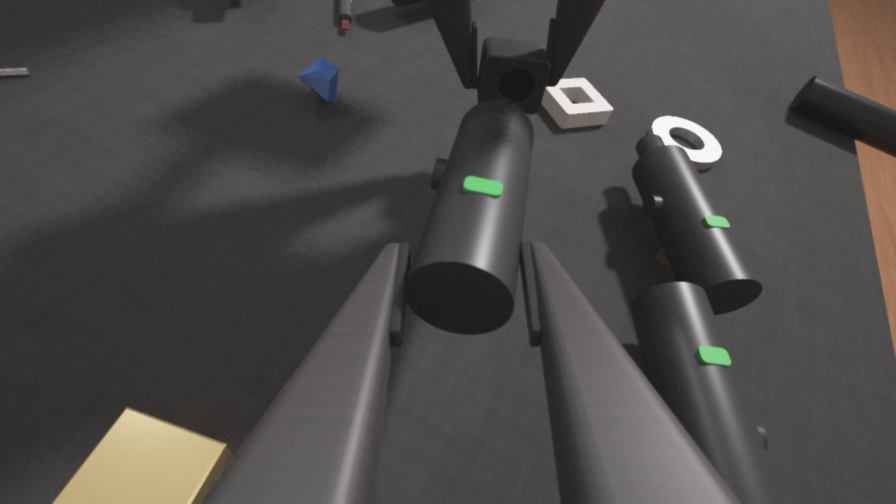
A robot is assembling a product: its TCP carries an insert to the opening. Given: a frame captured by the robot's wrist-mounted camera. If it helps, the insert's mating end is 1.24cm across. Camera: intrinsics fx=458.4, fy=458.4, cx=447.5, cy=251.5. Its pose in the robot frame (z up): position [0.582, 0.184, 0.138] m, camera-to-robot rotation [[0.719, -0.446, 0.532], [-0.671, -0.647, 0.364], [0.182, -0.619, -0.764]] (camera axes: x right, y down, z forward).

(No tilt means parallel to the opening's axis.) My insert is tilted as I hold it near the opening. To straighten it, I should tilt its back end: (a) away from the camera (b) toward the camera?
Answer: a
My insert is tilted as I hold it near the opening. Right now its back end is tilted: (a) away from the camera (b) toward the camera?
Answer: b
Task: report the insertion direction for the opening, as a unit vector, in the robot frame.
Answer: [0.71, 0.70, -0.11]
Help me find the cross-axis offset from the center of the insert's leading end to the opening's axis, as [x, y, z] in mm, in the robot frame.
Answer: [5.5, -5.6, -0.1]
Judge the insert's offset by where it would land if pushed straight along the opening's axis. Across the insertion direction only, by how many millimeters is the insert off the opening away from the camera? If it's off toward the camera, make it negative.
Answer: -3.4 mm
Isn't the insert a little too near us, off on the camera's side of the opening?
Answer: Yes
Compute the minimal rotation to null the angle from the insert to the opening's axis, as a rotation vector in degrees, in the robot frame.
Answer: [0, 2, 10]
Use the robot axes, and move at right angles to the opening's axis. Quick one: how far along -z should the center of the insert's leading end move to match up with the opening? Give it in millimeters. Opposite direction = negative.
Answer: +0.1
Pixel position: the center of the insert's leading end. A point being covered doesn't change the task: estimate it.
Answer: [501, 112]
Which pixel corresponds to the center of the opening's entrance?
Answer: [516, 86]
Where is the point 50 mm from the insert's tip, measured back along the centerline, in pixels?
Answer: [481, 197]
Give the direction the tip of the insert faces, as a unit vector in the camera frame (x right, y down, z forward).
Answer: [0.19, -0.69, 0.70]
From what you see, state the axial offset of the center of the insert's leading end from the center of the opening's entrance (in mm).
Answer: 23.8 mm
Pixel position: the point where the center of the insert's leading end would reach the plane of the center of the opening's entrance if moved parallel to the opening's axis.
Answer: [497, 82]
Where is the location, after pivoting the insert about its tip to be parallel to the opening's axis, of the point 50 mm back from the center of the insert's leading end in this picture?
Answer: [512, 200]
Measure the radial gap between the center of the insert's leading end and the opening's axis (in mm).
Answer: 7.9 mm
